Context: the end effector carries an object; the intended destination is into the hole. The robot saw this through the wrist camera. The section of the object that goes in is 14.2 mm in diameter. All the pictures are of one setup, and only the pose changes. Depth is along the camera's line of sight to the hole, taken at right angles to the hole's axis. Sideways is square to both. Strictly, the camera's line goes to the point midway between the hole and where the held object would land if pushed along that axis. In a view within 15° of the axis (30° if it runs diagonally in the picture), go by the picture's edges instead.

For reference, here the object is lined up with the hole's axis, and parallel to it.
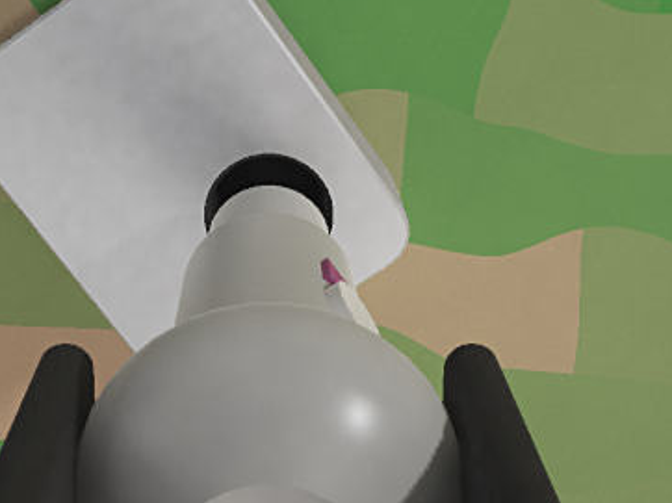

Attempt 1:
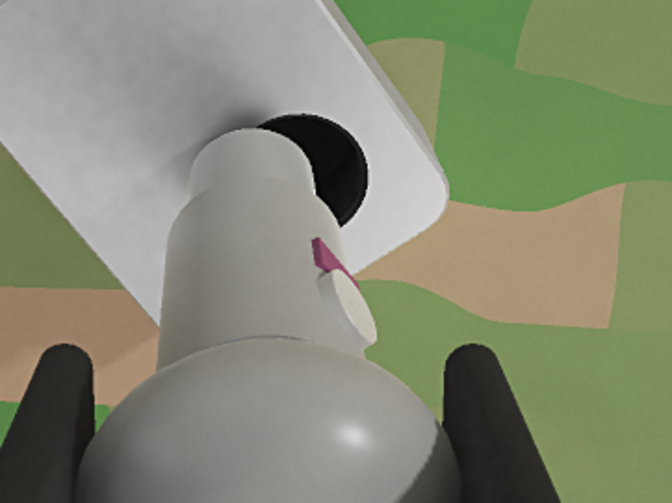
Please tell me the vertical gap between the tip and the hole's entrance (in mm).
1.0

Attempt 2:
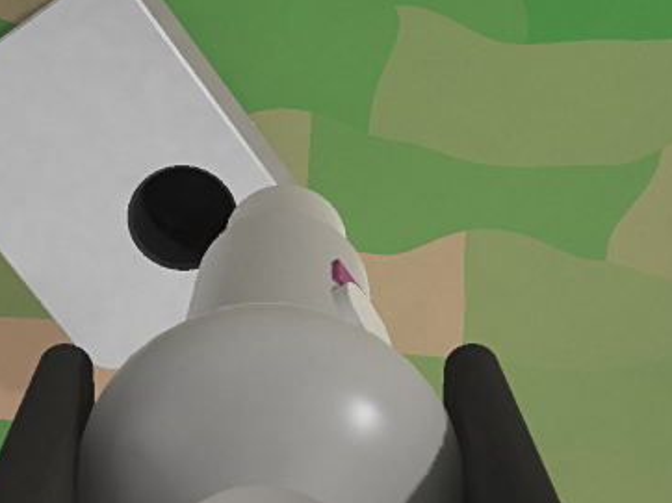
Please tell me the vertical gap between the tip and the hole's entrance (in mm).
26.1

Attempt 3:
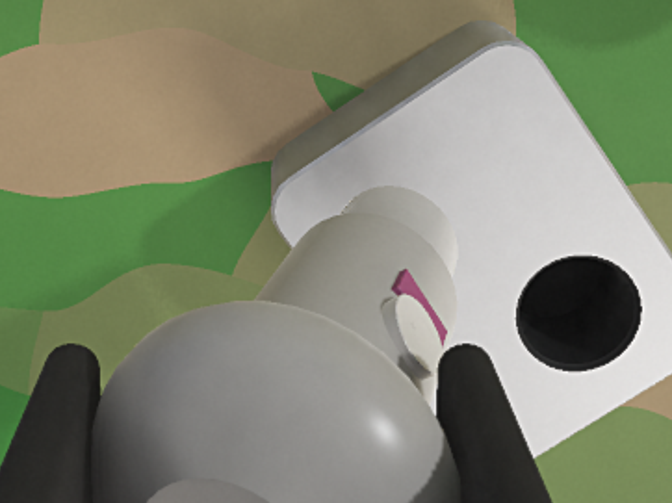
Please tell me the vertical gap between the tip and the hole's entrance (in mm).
10.7
